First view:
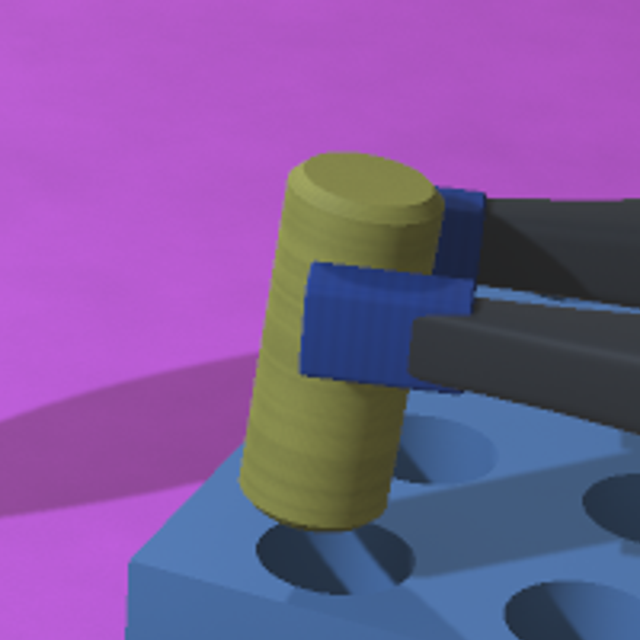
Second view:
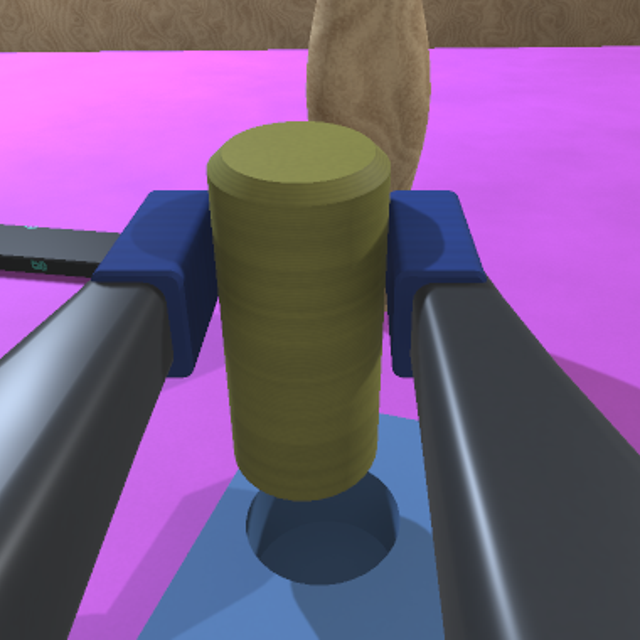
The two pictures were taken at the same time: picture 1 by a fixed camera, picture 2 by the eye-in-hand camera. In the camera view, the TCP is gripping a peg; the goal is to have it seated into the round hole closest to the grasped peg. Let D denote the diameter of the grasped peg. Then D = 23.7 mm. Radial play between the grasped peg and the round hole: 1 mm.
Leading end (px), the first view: (311, 502)
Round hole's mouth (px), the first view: (336, 554)
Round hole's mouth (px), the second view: (323, 517)
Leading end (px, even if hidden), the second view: (306, 450)
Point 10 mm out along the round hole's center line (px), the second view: (322, 472)
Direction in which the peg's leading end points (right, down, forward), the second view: [-0.02, 0.86, 0.51]
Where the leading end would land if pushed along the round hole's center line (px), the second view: (308, 496)
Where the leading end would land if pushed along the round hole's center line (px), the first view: (306, 559)
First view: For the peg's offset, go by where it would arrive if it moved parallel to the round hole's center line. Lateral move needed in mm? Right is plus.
5 mm
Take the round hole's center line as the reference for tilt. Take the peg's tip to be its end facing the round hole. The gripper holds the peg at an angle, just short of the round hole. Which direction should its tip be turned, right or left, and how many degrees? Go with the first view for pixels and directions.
Right, 4 degrees
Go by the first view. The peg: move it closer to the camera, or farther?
Farther
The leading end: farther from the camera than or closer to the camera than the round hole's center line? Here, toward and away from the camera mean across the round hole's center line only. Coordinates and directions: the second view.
Farther
